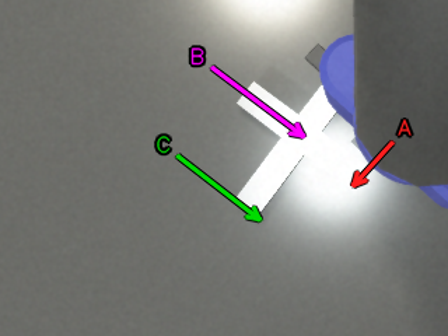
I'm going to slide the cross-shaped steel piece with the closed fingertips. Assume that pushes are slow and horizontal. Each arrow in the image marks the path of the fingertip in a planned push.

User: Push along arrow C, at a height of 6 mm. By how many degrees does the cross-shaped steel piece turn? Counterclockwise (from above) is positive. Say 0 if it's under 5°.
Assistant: 20
